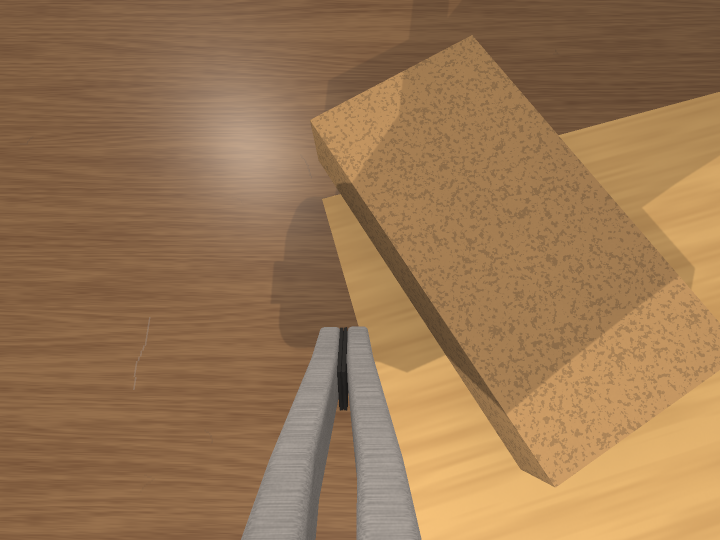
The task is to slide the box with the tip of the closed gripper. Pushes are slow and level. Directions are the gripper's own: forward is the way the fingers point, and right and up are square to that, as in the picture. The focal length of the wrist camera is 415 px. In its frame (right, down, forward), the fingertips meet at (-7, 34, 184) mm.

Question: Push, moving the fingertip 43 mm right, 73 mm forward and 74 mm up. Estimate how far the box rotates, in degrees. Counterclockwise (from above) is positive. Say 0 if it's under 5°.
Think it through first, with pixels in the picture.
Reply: The push goes from (344, 345) to (427, 139).
In the picture, it goes mostly up.
The center of mass is at (494, 239).
The push's line passes left of the center of mass.
Pushing up, left of the center of mass, turns it clockwise.
Answer: -31

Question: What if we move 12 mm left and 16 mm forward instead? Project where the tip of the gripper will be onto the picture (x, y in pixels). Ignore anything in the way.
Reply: (321, 324)

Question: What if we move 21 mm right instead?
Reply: (392, 345)

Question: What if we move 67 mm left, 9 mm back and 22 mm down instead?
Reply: (198, 399)

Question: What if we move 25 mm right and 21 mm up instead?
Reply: (402, 305)

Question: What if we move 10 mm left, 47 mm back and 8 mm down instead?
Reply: (311, 449)
